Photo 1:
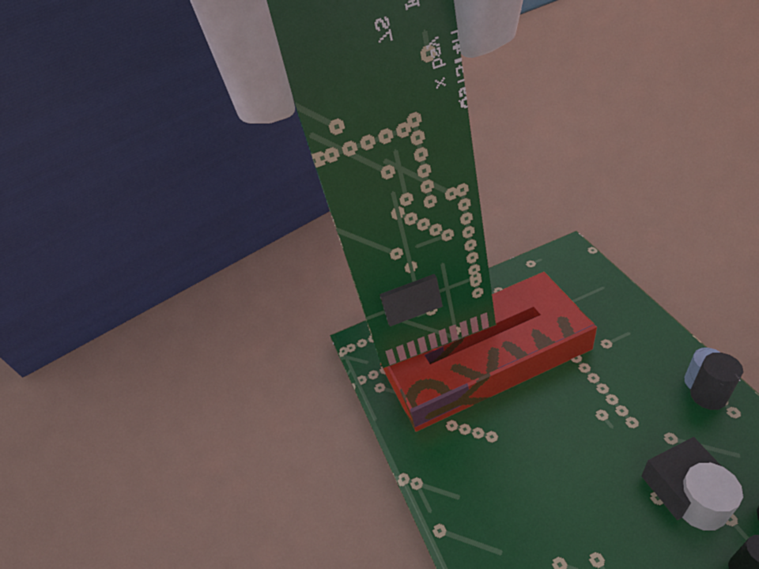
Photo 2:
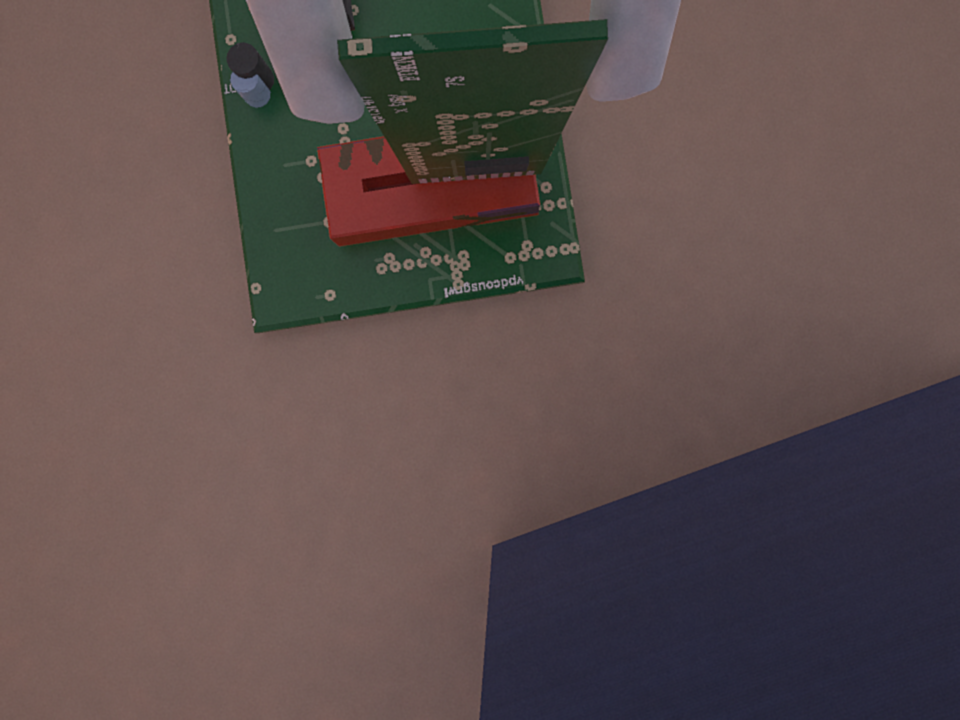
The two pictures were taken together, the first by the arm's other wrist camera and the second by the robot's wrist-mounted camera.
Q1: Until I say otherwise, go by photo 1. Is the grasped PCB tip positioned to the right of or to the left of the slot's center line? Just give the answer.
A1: Left

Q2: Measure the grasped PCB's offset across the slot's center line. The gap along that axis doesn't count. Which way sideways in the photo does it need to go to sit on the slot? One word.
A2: right

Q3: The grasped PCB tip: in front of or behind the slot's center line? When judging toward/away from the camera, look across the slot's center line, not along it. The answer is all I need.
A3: In front

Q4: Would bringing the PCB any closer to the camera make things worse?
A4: Yes

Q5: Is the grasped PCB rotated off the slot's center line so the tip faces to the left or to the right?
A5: Right

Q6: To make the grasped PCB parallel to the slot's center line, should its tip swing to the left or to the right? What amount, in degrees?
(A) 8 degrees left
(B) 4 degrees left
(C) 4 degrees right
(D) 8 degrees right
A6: B

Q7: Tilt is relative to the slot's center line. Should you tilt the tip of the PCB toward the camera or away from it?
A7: away

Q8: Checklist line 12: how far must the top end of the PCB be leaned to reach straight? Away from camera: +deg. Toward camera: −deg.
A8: -7°

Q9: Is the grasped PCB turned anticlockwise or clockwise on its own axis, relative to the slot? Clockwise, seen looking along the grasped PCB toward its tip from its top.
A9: Clockwise

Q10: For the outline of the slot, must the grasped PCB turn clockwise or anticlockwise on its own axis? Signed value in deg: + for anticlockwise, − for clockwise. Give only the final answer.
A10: +5

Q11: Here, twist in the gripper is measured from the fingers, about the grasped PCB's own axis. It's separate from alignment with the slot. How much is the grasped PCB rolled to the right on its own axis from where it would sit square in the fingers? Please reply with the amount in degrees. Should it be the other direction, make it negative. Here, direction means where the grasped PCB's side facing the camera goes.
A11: 0

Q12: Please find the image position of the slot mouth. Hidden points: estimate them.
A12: (483, 334)

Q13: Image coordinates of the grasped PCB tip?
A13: (438, 344)

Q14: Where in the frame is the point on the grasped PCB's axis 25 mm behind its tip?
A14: (412, 232)

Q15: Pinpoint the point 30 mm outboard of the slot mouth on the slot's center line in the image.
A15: (477, 205)

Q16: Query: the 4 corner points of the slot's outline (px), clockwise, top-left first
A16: (424, 354), (533, 306), (541, 314), (430, 364)

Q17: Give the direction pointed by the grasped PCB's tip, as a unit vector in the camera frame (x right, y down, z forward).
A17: [0.22, 0.76, 0.62]

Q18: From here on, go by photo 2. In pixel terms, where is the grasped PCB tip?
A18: (476, 174)

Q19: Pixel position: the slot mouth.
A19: (427, 175)

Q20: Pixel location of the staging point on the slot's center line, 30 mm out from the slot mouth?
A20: (402, 104)

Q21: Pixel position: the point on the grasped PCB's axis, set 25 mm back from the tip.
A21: (475, 141)

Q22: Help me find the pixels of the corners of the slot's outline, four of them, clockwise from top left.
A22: (361, 178), (492, 157), (494, 171), (363, 192)

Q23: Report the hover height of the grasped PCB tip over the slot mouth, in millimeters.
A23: 0.8

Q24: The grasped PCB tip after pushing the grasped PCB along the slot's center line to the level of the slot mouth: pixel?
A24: (476, 175)

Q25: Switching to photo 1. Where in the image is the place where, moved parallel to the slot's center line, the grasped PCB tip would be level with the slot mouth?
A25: (438, 347)
